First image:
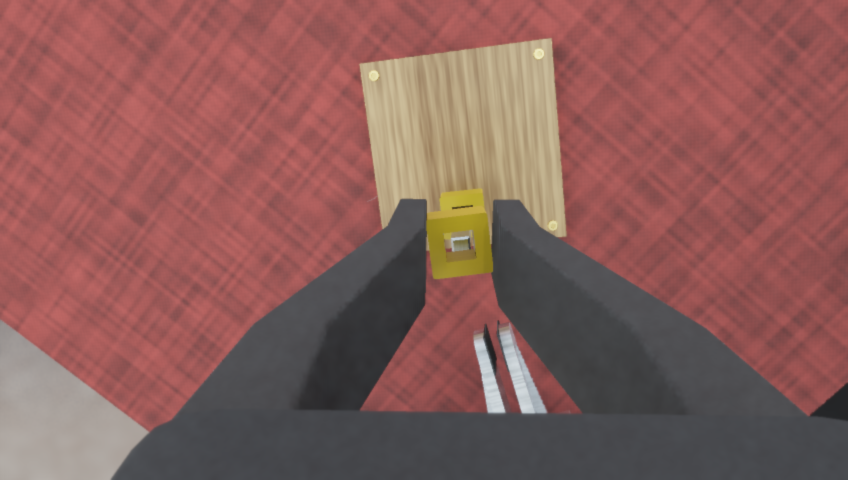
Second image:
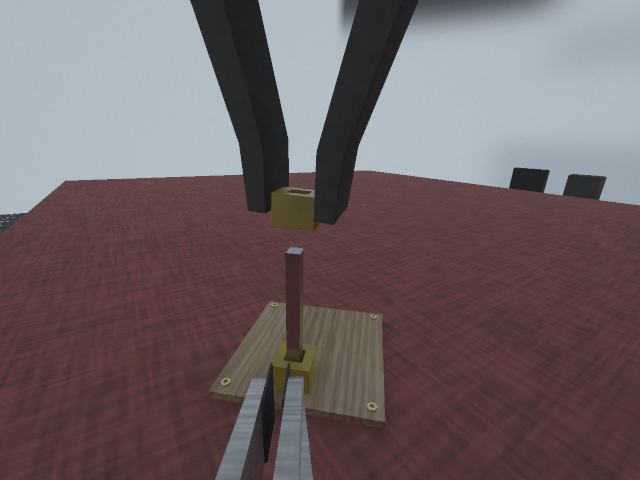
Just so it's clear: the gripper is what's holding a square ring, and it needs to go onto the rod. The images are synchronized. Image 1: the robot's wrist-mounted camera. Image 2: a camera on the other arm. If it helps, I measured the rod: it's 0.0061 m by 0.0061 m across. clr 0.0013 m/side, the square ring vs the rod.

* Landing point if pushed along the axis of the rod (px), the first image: (458, 230)
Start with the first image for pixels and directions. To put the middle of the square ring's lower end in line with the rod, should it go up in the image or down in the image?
Down
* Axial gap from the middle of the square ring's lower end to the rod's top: 9.6 mm
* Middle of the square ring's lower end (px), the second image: (297, 223)
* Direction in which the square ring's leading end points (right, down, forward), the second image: [-0.09, 0.94, 0.33]
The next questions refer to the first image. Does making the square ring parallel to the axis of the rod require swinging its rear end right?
No
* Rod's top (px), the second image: (294, 249)
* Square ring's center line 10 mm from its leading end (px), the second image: (299, 199)
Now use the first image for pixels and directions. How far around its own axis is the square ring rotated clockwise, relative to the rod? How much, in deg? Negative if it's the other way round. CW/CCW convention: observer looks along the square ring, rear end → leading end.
-1
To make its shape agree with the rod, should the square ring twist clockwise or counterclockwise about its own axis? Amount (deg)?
1° clockwise
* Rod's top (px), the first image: (461, 246)
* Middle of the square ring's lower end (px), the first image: (458, 237)
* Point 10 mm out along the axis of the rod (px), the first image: (460, 254)
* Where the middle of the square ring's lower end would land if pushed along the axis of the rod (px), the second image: (297, 245)
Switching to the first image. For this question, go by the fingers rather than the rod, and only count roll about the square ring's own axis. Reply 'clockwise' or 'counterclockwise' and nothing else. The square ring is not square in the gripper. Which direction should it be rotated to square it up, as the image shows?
clockwise
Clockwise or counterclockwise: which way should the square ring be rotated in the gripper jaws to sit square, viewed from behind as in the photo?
Clockwise
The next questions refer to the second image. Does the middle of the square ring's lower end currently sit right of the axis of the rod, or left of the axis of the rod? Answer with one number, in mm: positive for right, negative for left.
1.3
